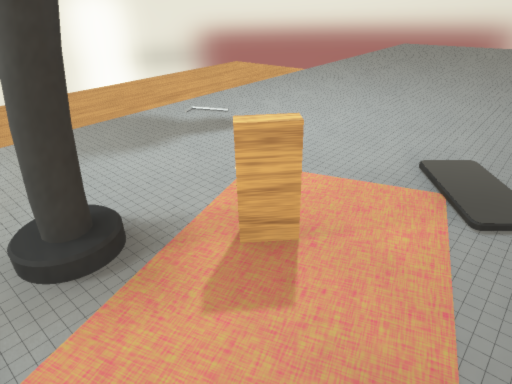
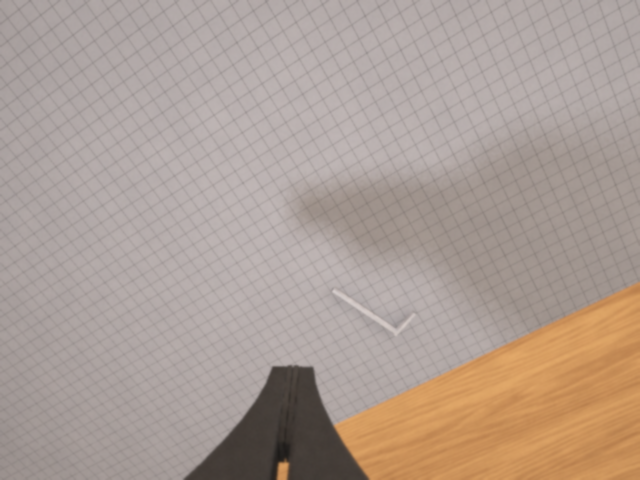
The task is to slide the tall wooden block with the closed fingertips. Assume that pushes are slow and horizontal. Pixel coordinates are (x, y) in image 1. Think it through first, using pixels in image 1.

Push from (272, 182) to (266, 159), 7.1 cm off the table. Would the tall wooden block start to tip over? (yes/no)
Center of mass: (268, 181)
The push is 7.1 cm up, and the edge of the base is 1.0 cm past the center of mass.
Tipping takes table friction over about 0.1, and most tables have more.
Answer: yes
